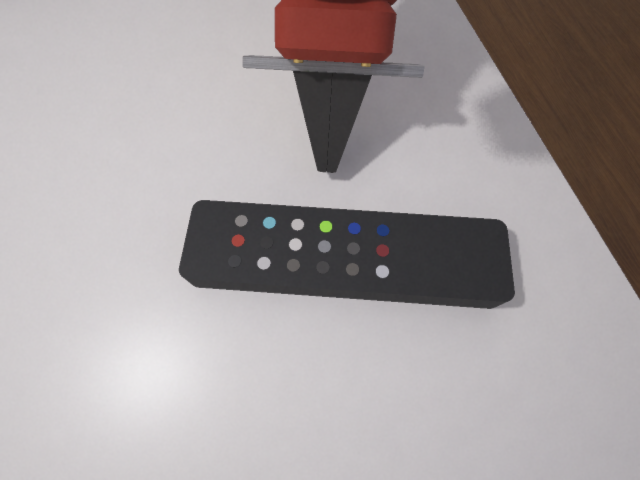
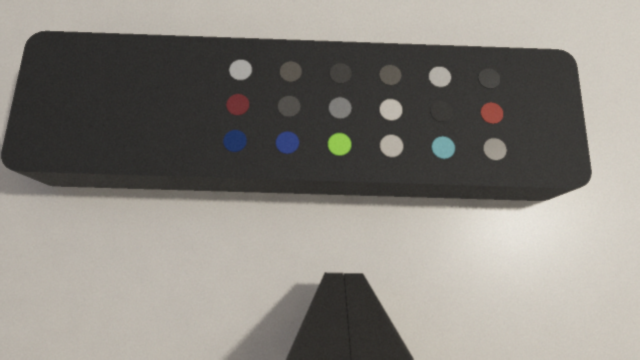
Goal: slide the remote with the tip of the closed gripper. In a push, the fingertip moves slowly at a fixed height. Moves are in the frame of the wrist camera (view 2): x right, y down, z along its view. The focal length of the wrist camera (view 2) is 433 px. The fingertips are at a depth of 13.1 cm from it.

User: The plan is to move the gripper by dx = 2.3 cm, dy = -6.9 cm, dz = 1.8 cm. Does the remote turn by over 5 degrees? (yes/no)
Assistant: yes

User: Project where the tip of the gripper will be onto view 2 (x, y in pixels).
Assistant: (406, 72)

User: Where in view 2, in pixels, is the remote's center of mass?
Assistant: (302, 118)

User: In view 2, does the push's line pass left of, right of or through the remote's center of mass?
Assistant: Right of it
